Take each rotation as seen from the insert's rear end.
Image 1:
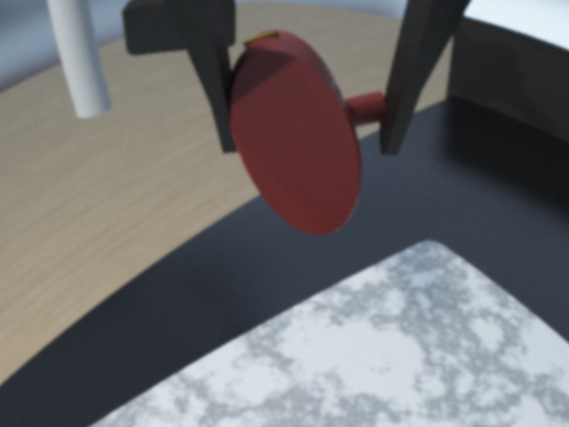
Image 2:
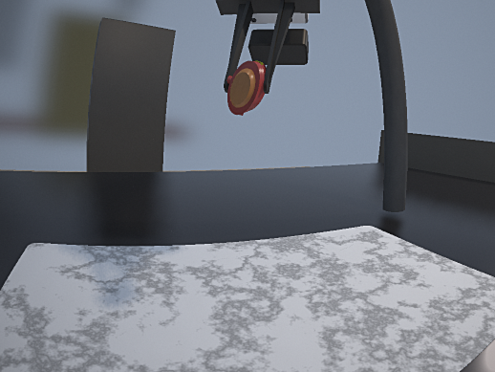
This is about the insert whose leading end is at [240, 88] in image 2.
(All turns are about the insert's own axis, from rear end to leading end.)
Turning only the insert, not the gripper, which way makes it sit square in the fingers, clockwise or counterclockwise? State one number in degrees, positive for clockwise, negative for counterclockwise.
18
